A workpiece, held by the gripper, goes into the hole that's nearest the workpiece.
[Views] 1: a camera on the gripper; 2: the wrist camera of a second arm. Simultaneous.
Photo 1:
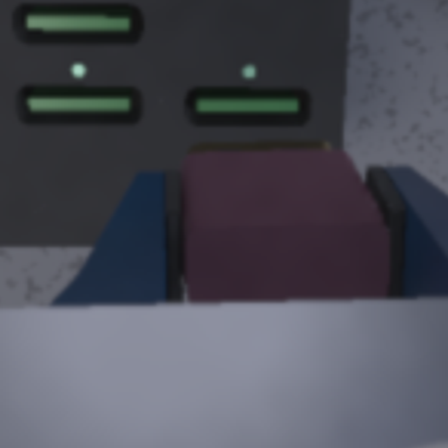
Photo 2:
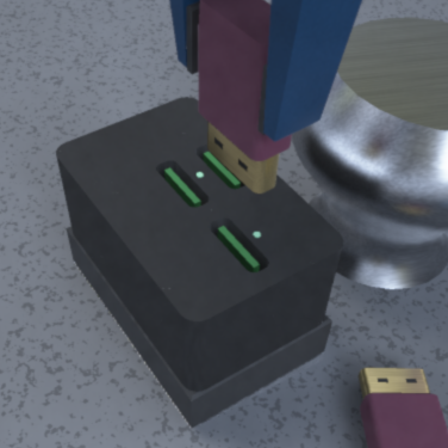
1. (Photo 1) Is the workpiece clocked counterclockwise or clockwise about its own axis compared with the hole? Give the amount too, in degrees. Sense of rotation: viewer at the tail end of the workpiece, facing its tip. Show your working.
Across its tip, its midline runs from (186, 163) to (332, 160)
Matched to the hole, that would run from (186, 161) to (332, 162)
So it's rolled about 2° counterclockwise
Answer: 2° counterclockwise

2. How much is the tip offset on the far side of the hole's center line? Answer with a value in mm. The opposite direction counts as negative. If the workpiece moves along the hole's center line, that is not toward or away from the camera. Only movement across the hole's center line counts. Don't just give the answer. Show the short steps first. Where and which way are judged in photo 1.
Photo 1: tip at (259, 162), hole at (248, 107)
Photo 2: tip at (240, 165), hole at (238, 244)
Let g be the gap along the axis, d the offset away from photo 1's camera, and s the offset to the right in photo 1
s ≈ -0.6 mm
In photo 1 it looks 8.3 mm out along the axis: 0.27 g + 0.96 d + 0.01 s = 8.3
In photo 2 it looks 18.9 mm out along the axis: 0.68 g - 0.6 d - 0.43 s = 18.9
Solving: g = 28.1 mm, d = 0.8 mm
Answer: 0.8

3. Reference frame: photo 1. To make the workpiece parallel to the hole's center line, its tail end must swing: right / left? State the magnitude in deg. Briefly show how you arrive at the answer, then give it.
Tip at (259, 162)
30 mm back along its center line: (280, 238)
If it were straight, that would be at (280, 238)
The difference has a component of 0.0 px right
At about 8.21 px/mm, that's 0.0 / 8.21 = 0.0 mm
Its tail end leans asin(0.0 / 30) = 0° that way
Answer: 0°
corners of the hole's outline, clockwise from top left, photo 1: (184, 86), (312, 87), (311, 127), (184, 126)
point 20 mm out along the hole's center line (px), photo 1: (257, 140)
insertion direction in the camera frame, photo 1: [-0.01, -0.27, 0.96]
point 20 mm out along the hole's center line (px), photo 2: (242, 190)
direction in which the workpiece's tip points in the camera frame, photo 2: [0.01, 0.60, 0.80]
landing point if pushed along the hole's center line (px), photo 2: (235, 244)
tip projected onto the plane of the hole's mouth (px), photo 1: (246, 111)
